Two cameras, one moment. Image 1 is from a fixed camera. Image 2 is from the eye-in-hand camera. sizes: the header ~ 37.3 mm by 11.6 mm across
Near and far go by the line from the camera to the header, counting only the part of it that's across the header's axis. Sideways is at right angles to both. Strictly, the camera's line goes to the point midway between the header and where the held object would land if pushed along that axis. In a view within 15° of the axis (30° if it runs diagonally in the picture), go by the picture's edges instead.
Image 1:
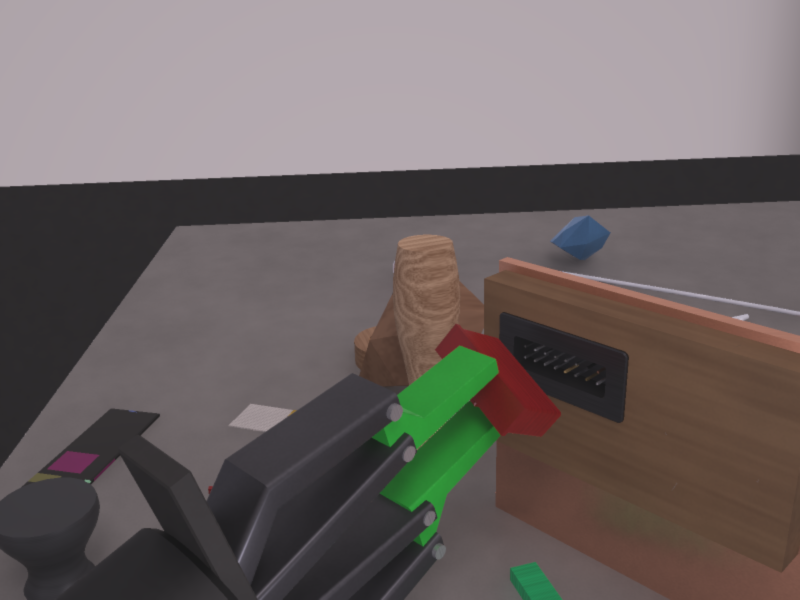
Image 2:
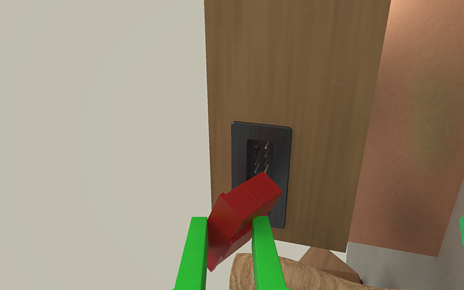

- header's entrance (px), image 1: (557, 366)
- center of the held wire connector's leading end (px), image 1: (518, 385)
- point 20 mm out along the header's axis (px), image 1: (520, 386)
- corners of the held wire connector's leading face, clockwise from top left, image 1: (497, 336), (562, 413), (540, 438), (477, 360)
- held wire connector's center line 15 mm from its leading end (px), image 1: (491, 380)
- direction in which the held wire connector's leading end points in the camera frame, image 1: [0.66, 0.18, 0.73]
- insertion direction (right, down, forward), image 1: [0.72, -0.28, 0.63]
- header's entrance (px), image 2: (259, 178)
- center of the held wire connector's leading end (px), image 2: (255, 208)
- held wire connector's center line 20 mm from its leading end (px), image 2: (220, 233)
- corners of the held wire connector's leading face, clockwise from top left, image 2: (262, 170), (283, 191), (249, 241), (232, 222)
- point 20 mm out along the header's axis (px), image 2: (248, 205)
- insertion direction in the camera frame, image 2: [0.27, -0.43, 0.86]
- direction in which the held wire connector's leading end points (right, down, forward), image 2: [0.69, -0.34, 0.64]
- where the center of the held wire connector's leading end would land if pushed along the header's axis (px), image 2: (263, 186)
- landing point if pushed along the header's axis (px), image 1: (548, 368)

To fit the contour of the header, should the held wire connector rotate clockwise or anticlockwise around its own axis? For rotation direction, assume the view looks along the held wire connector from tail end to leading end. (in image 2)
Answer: anticlockwise

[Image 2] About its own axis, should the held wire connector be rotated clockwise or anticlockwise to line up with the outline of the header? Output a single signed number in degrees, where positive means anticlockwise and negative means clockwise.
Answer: 25.5

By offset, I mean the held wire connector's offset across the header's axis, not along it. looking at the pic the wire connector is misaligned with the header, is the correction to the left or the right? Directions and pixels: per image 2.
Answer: to the left

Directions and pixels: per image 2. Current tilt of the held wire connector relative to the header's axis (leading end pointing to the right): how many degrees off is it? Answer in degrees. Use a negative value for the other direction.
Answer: 26.3

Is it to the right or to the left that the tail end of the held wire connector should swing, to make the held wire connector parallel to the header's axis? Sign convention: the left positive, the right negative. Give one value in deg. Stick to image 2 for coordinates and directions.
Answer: -26.3

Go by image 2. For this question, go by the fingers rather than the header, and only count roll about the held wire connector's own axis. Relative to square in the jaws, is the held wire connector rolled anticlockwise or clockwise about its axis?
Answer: clockwise

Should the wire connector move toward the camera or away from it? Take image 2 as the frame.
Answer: toward

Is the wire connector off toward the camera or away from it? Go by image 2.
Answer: away

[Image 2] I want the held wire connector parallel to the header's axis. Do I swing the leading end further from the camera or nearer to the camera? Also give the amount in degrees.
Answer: further, 8.9°

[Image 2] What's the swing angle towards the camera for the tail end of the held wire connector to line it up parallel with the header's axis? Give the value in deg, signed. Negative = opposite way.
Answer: 8.9
